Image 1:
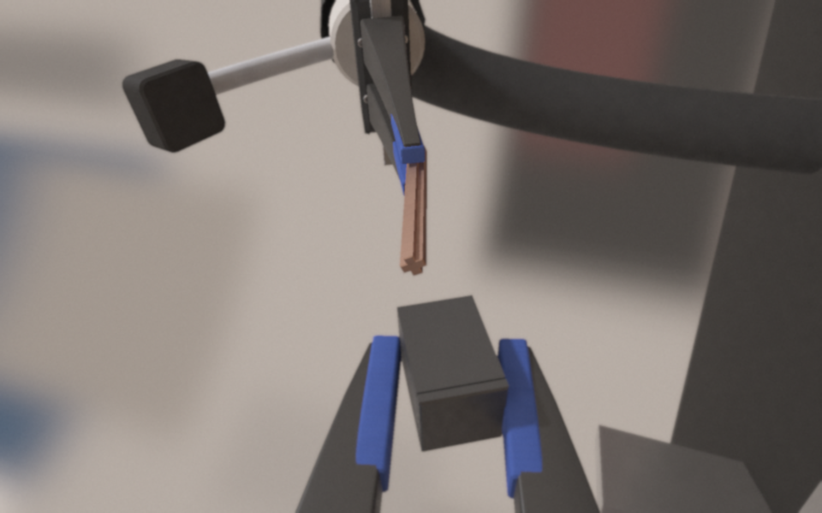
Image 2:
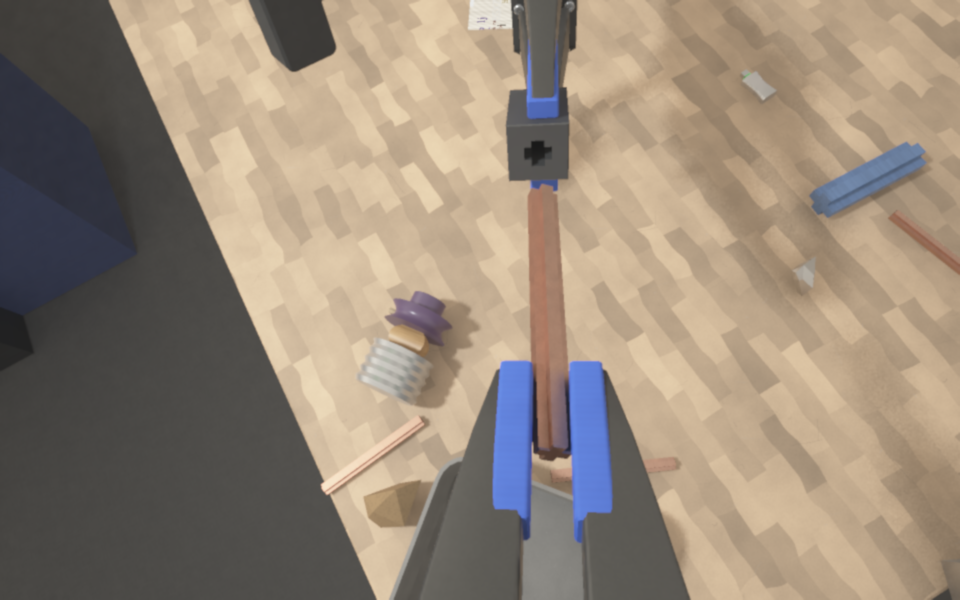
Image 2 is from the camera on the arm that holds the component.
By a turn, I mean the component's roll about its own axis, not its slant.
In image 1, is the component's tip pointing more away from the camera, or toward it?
toward
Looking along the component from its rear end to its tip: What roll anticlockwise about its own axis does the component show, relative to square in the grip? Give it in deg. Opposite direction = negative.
-21.9
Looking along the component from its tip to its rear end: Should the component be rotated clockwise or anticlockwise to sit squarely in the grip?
clockwise
